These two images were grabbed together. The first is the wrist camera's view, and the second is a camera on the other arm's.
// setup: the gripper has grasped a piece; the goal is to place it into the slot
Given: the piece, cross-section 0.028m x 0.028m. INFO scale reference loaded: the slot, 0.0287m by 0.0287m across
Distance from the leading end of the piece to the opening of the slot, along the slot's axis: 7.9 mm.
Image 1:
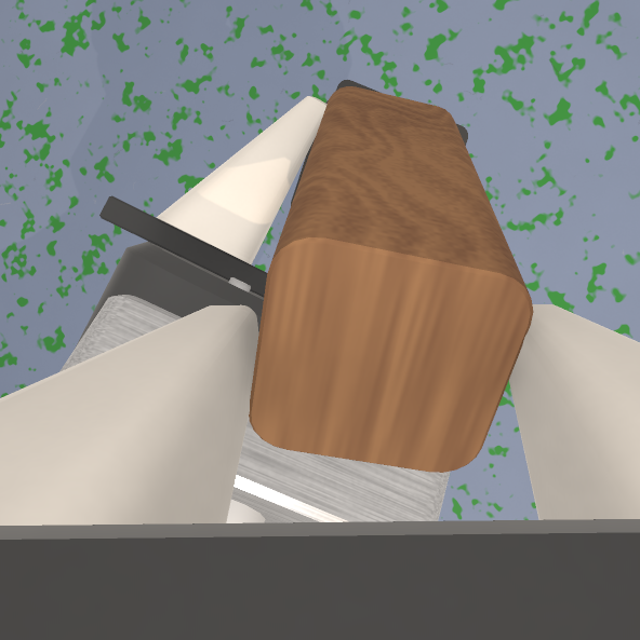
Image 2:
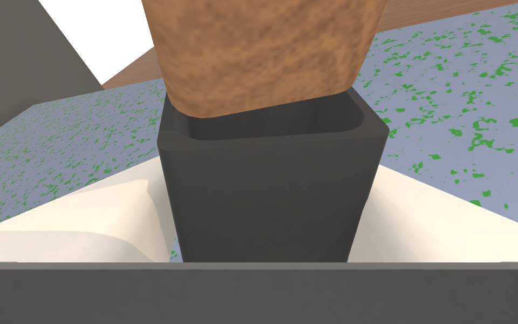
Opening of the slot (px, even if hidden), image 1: (384, 171)
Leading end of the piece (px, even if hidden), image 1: (382, 161)
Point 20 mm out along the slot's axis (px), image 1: (399, 167)
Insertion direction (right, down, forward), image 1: [-0.17, -0.19, 0.97]
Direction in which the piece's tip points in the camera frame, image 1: [-0.02, -0.51, 0.86]
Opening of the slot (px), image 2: (262, 90)
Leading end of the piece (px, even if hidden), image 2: (249, 41)
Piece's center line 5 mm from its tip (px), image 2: (250, 12)
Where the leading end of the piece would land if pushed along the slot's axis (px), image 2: (249, 87)
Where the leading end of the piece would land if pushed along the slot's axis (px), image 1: (377, 163)
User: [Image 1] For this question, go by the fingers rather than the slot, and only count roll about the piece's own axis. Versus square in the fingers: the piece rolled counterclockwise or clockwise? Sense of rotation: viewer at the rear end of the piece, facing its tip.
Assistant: Clockwise
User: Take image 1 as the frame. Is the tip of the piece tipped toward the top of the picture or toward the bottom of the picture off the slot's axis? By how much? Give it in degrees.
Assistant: 20° up
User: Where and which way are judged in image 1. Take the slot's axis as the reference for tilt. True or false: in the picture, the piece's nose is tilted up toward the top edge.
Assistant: True
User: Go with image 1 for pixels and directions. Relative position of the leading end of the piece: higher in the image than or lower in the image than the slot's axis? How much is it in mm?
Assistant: 1.9 mm higher
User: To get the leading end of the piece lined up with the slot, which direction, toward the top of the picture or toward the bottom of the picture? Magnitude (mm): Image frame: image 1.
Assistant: 1.9 mm down
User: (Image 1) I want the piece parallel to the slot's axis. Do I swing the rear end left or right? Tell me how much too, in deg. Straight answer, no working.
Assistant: 8° right
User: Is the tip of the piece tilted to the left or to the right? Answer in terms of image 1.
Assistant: The tip is tilted to the right.
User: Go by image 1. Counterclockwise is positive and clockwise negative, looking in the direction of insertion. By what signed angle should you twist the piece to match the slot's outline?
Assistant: -9°
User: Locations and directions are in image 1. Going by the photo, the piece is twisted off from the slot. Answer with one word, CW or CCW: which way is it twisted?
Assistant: CCW
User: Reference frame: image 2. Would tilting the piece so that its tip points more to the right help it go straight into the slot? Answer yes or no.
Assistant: yes
